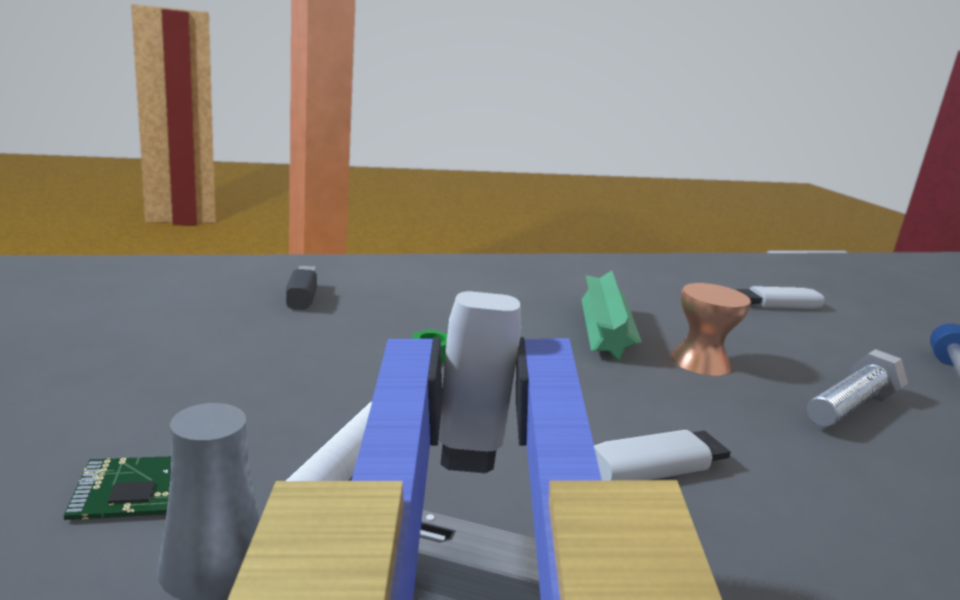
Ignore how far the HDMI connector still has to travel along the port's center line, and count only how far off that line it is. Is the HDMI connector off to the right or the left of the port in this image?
The right
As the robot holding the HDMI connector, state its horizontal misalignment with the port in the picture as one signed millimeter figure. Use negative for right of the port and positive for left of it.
-9.4 mm
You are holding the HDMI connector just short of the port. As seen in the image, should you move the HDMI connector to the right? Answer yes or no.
No
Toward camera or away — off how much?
7.8 mm away from the camera.
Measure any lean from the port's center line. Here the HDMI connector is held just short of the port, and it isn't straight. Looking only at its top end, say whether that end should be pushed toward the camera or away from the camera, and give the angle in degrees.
Away from the camera, 5.3°
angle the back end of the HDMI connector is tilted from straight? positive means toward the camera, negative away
+5.3°
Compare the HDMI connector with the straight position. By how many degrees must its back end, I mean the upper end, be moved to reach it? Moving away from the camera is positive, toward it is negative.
+5.3°
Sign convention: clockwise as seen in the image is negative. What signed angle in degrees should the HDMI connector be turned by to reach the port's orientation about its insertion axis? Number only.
-14.6
